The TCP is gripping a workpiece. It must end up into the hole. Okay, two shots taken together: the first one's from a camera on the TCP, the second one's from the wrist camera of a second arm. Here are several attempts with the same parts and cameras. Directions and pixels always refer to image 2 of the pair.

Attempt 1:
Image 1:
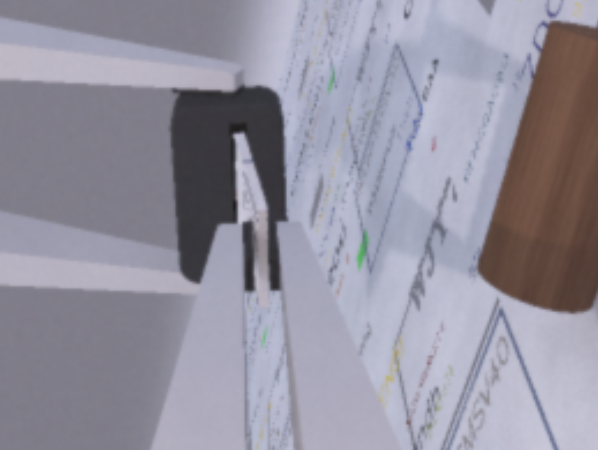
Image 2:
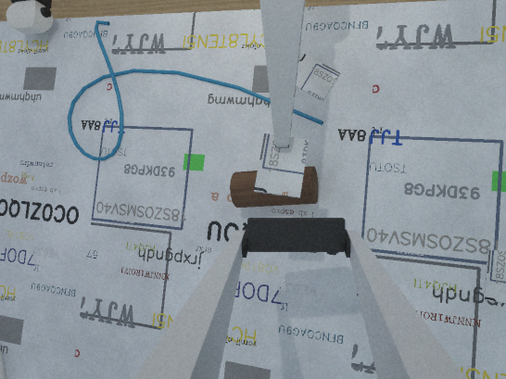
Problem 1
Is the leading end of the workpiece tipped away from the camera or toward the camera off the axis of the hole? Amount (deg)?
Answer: toward, 7.2 deg

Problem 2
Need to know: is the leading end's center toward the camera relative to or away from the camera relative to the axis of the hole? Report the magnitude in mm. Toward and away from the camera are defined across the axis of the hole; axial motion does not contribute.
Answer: away, 0.3 mm

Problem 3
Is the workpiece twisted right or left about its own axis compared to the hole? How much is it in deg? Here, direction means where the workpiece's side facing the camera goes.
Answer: 0.0 deg
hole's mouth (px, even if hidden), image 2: (283, 218)

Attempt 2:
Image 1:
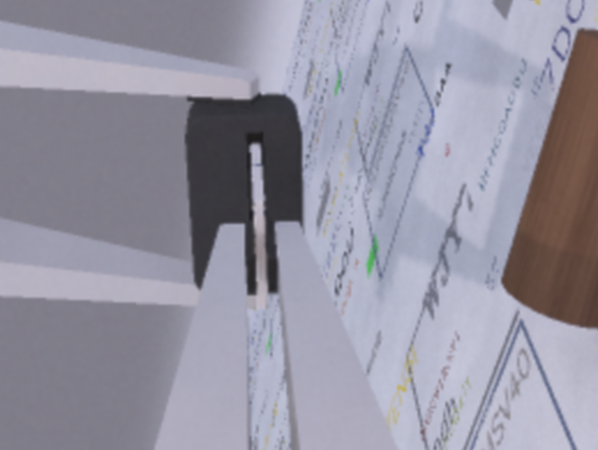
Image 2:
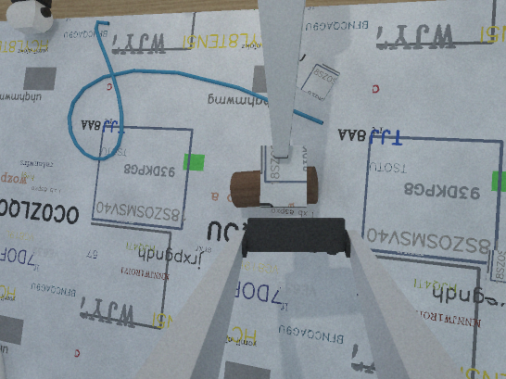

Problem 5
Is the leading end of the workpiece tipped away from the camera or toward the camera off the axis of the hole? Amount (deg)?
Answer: 0.0 deg

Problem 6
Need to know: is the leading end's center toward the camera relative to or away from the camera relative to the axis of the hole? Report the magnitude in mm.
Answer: 0.0 mm

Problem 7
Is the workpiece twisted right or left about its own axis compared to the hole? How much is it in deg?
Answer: 0.0 deg
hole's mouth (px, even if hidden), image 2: (283, 218)
